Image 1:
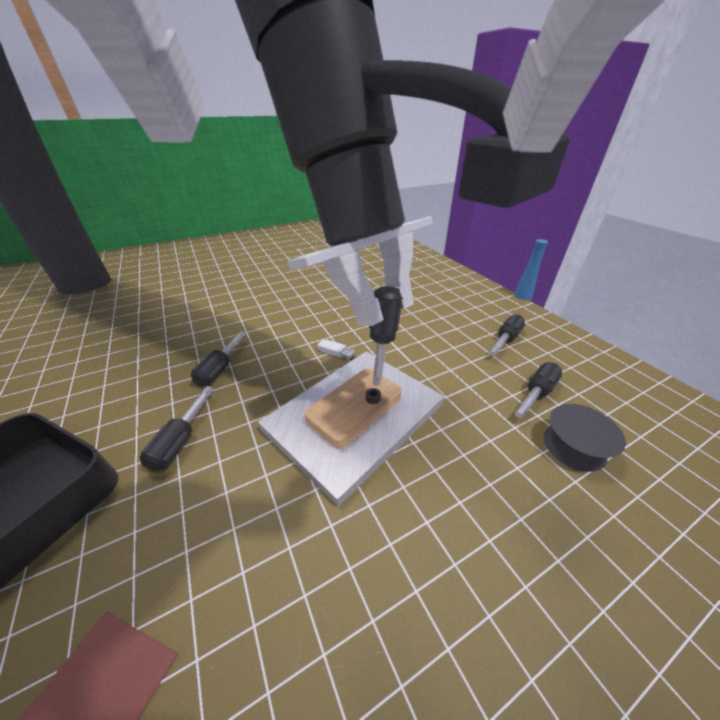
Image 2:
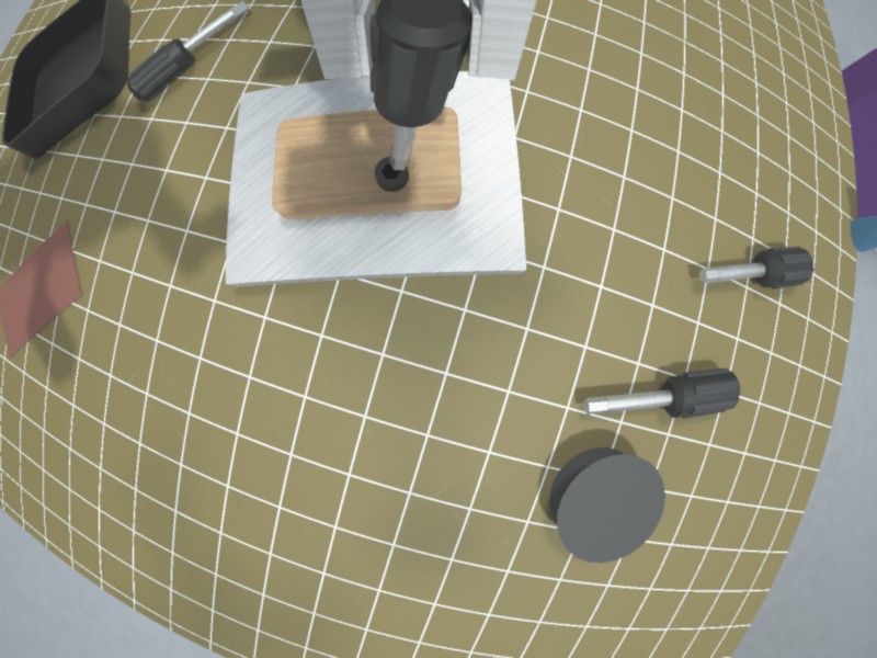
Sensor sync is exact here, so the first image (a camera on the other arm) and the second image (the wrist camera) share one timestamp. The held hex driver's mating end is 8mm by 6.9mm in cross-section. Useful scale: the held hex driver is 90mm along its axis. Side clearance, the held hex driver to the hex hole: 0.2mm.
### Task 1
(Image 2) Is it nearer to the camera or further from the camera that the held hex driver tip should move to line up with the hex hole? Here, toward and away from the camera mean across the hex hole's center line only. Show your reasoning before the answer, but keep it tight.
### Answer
Image 2: leading end at [399, 162], hex hole at [391, 171]
Image 1: leading end at [376, 384], hex hole at [373, 393]
Let g be the gap along the axis, d the offset away from image 2's camera, and s the offset to the right in image 2
s ≈ 4.1 mm
In image 2 it looks 2.5 mm out along the axis: 0.39 g + 0.92 d - 0.03 s = 2.5
In image 1 it looks 8.5 mm out along the axis: 0.7 g + 0.36 d + 0.61 s = 8.5
Solving: g = 9.1 mm, d = -1.0 mm
Answer: further
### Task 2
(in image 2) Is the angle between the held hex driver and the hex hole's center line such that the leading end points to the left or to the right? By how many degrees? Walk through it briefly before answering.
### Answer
Leading end at [399, 162]
50 mm back along its center line: [409, 96]
If it were straight, that would be at [386, 99]
The difference has a component of 23.7 px to the right
At about 3.36 px/mm, that's 23.7 / 3.36 = 7.1 mm
Its tail end leans asin(7.1 / 50) = 8° that way, so its leading end points to the left
Answer: left, 8°
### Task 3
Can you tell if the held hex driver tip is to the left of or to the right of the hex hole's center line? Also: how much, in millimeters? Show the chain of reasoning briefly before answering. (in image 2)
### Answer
Leading end at [399, 162], hex hole at [391, 171]
Gap along the axis ≈ 9.0 mm
Pushed straight in, it lands at [400, 171]
Its miss has a component of 9.6 px to the right
Scale that way ≈ 2.35 px/mm
Offset = 9.6 / 2.35 = 4.1 mm
Answer: right, 4.1 mm
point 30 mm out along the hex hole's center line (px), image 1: [373, 368]
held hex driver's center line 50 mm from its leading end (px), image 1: [382, 335]
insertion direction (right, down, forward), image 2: [-0.01, 0.02, 1.00]
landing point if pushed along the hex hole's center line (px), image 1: [376, 391]
